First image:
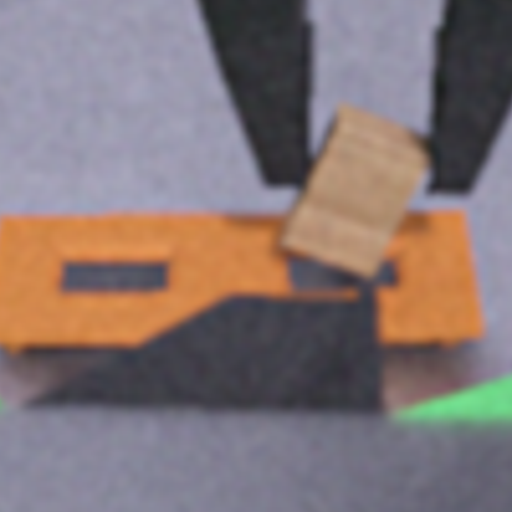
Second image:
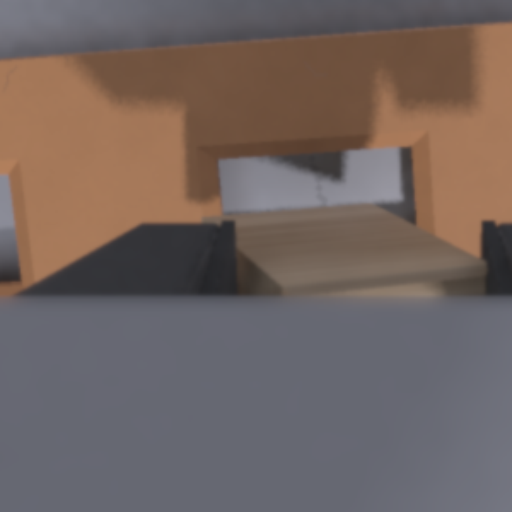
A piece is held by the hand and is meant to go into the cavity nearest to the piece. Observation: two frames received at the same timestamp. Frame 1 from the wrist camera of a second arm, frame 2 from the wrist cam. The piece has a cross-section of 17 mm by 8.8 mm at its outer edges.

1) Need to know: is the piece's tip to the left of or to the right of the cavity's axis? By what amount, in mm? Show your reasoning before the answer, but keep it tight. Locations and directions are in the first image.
Leading end at x=327, y=249, cavity at x=343, y=266
Gap along the axis ≈ 5.5 mm
Pushed straight in, it lands at x=327, y=274
Its miss has a component of 15.9 px left
Scale that way ≈ 5.55 px/mm
Offset = 15.9 / 5.55 = 2.9 mm
So: left, 2.9 mm

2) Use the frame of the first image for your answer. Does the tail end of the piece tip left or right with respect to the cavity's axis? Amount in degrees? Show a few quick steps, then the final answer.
Leading end at x=327, y=249
20 mm back along its center line: x=370, y=159
If it were straight, that would be at x=327, y=153
The difference has a component of 42.8 px right
At about 5.79 px/mm, that's 42.8 / 5.79 = 7.4 mm
Its tail end leans asin(7.4 / 20) = 22° that way, so its leading end points left
So: right, 22°

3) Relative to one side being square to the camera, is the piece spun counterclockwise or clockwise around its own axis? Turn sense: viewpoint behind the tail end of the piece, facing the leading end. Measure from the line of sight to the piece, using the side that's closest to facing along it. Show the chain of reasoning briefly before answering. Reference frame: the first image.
Across its leading end, its midline runs from x=286, y=234 to x=367, y=263
Square to the camera, that would run from x=287, y=229 to x=366, y=268
So it's rolled about 12° counterclockwise
So: counterclockwise

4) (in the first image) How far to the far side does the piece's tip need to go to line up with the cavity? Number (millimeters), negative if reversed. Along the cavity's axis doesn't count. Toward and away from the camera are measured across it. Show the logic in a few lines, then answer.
The first image: leading end at x=327, y=249, cavity at x=343, y=266
The second image: leading end at x=286, y=252, cavity at x=317, y=212
Let g be the gap along the axis, d the offset away from the first image's camera, and s the offset to the right in the first image
s ≈ -2.9 mm
In the first image it looks 3.0 mm out along the axis: 0.82 g + 0.58 d = 3.0
In the second image it looks 4.4 mm out along the axis: 0.25 g - 0.95 d - 0.21 s = 4.4
Solving: g = 5.5 mm, d = -2.6 mm
So: 2.6

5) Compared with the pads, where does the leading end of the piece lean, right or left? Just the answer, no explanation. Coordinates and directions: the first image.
left
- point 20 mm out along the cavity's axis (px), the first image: x=344, y=172
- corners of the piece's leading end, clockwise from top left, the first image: x=287, y=223, x=367, y=252, x=367, y=275, x=285, y=245
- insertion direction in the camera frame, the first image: [-0.09, 0.86, 0.51]
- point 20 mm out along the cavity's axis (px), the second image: x=307, y=270
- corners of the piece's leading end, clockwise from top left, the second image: x=207, y=222, x=361, y=209, x=361, y=281, x=209, y=298
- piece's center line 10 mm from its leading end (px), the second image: x=320, y=278
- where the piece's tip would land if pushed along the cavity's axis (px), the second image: x=290, y=237

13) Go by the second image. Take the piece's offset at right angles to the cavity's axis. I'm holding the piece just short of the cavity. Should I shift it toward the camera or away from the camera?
I should shift it toward the camera.

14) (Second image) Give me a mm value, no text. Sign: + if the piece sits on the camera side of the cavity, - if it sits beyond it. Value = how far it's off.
-3.2
